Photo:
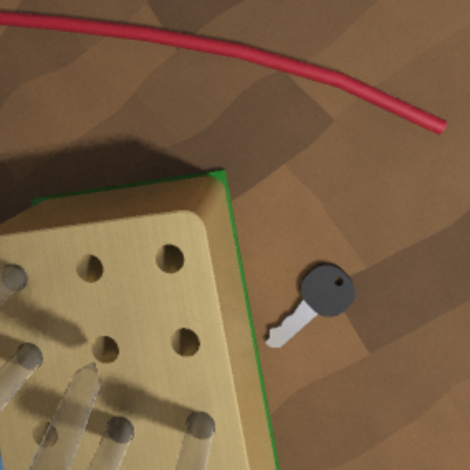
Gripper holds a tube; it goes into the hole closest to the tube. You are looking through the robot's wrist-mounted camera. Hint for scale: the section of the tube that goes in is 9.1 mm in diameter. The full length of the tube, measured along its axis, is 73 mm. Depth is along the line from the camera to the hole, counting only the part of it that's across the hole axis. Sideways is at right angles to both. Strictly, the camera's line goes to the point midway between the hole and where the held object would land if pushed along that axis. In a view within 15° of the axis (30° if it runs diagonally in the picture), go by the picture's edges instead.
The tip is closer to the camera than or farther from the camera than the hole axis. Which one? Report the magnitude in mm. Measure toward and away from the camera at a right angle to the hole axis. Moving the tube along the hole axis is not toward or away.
0 mm
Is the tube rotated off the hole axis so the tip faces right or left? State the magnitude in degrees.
8° left
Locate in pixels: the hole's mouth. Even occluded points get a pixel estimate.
[105, 349]
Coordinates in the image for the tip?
[92, 365]
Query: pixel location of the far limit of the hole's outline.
[98, 360]
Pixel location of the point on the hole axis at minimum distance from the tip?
[94, 366]
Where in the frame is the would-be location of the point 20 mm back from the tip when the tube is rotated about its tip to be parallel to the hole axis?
[62, 411]
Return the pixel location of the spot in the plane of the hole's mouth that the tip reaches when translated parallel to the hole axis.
[103, 348]
